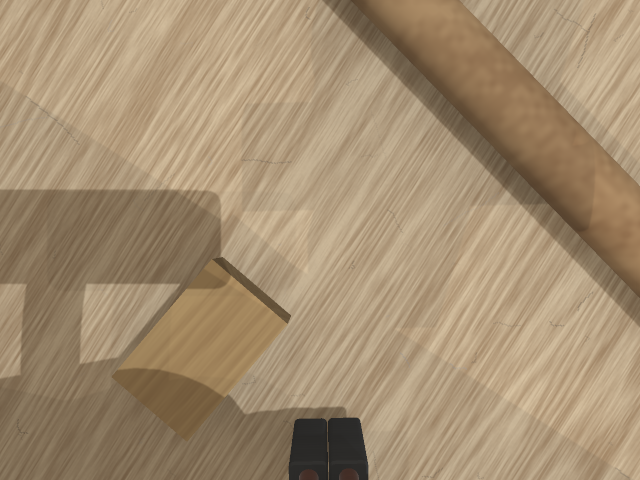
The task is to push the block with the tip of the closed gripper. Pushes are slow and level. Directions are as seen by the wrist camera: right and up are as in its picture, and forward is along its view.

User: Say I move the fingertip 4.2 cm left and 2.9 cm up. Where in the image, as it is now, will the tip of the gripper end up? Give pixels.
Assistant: (171, 343)

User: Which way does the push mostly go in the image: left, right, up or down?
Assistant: left

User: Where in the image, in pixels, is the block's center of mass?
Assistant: (205, 344)

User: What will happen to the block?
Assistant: It slides, and turns clockwise by about 45° (seen from above).

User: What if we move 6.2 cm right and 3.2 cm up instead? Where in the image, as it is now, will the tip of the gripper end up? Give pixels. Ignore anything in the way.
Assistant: (561, 334)

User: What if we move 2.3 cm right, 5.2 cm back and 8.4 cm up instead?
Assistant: (488, 59)

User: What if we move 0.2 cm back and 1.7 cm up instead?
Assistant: (328, 393)
